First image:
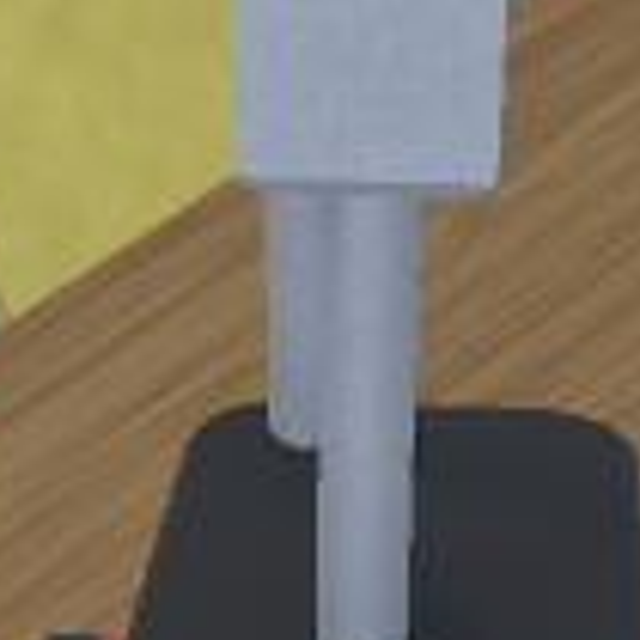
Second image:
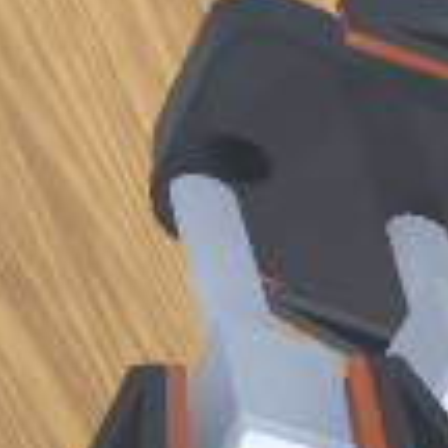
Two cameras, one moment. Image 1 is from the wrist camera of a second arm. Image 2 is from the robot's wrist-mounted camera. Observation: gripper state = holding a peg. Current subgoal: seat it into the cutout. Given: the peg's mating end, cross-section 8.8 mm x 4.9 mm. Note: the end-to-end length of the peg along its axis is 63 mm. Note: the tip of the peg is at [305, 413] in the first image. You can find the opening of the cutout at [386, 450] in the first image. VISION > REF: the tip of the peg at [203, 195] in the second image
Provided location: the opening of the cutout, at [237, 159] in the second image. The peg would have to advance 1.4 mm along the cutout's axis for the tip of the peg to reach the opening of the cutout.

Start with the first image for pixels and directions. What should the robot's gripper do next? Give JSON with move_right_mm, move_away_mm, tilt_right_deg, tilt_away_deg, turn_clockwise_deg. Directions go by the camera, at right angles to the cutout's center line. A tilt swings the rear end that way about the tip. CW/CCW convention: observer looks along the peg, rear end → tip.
{"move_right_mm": 5.3, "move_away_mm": -2.5, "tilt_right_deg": 0, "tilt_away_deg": 5, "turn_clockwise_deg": 3}
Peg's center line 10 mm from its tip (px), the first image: [306, 271]
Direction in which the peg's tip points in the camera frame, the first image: [0.00, 0.78, 0.63]
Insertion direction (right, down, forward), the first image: [0.00, 0.83, 0.55]
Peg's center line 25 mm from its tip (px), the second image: [227, 290]
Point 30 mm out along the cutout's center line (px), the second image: [248, 264]
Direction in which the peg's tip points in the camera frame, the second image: [-0.09, -0.55, 0.83]
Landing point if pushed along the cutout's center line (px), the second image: [203, 190]
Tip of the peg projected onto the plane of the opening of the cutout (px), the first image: [305, 433]
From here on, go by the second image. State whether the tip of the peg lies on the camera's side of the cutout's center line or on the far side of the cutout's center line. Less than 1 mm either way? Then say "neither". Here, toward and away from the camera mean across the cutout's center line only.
Far side
